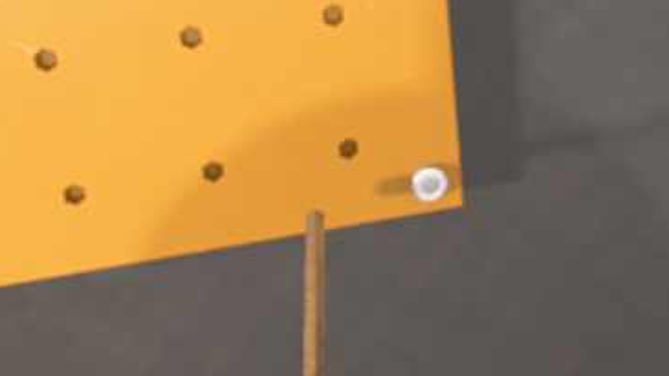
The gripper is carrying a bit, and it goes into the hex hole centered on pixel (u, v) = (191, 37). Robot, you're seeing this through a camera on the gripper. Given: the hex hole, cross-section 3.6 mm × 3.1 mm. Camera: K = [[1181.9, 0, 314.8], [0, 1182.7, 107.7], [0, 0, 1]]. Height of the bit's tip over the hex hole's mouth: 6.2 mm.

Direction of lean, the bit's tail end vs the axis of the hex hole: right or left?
Left
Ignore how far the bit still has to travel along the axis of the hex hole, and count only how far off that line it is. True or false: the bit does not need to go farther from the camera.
True
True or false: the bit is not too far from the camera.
False
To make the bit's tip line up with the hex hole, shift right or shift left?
Left
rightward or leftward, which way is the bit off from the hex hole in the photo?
rightward
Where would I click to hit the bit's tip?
(315, 217)
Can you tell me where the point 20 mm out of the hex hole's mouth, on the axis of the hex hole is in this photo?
(199, 83)
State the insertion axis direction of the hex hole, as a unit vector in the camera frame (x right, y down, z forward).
[-0.15, -0.35, 0.93]
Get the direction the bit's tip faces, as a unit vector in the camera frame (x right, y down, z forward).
[0.00, -0.37, 0.93]
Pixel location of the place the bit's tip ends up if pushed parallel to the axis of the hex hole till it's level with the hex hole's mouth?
(309, 200)
